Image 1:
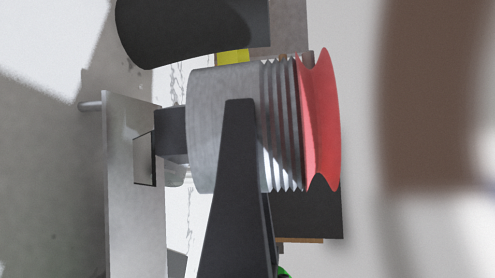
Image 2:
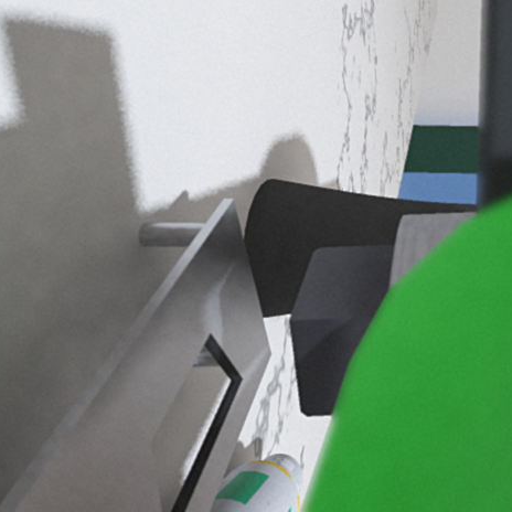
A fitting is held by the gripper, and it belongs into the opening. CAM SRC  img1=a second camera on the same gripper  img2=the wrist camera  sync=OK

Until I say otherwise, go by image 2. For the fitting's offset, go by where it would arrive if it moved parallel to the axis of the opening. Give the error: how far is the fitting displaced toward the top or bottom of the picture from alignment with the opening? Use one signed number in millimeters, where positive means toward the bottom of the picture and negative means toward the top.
-18.2 mm
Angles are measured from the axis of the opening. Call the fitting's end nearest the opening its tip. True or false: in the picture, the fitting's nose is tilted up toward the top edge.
False
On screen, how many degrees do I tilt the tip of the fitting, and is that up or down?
3°, up
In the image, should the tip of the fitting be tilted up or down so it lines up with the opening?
up
